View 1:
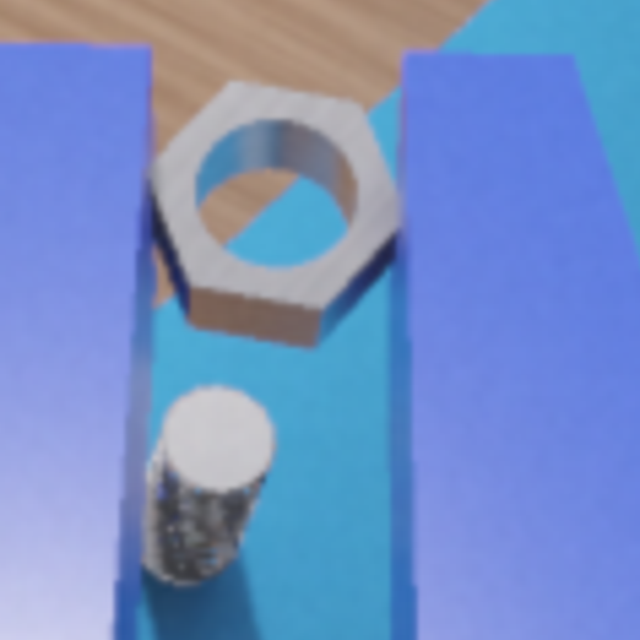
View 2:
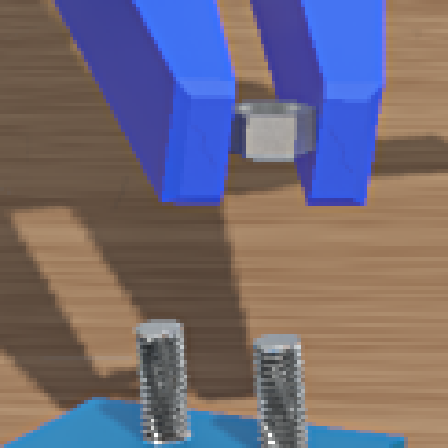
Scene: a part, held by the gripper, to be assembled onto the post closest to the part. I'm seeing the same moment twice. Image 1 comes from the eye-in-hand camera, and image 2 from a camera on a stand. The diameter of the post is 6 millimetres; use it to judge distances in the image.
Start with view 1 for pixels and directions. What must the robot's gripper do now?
Tilt the part's upper end 4 degrees right and 3 degrees away from the camera, pivoting on its leading end. Shift the part 0.7 mm right. Then push it straight on.
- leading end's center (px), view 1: [270, 241]
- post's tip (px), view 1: [219, 438]
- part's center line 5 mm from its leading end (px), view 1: [276, 193]
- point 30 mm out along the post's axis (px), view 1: [310, 176]
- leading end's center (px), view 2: [269, 150]
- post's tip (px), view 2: [276, 340]
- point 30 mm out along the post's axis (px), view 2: [259, 95]
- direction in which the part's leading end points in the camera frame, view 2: [0.01, 0.96, 0.28]
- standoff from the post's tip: 23.3 mm
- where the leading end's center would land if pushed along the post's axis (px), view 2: [282, 339]
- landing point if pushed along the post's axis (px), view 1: [204, 436]
